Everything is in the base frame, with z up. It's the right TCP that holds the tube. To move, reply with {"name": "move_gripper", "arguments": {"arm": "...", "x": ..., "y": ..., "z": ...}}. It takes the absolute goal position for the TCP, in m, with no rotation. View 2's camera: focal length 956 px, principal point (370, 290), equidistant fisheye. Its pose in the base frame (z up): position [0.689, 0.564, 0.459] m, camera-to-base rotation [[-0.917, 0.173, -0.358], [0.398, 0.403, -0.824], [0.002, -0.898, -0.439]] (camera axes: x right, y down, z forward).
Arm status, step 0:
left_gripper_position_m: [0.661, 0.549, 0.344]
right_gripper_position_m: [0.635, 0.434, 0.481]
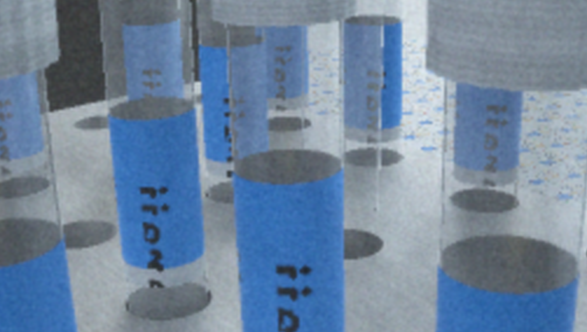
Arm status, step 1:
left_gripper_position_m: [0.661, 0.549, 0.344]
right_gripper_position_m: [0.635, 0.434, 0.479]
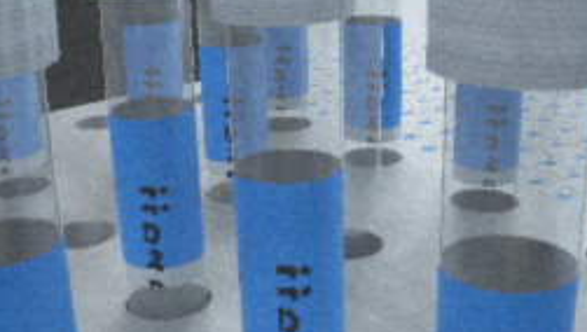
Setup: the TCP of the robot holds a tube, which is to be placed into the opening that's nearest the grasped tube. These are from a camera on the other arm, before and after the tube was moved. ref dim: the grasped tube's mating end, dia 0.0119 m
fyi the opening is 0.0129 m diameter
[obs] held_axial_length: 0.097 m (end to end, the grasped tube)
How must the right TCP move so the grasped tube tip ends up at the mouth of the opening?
{"name": "move_gripper", "arguments": {"arm": "right", "x": 0.633, "y": 0.430, "z": 0.474}}
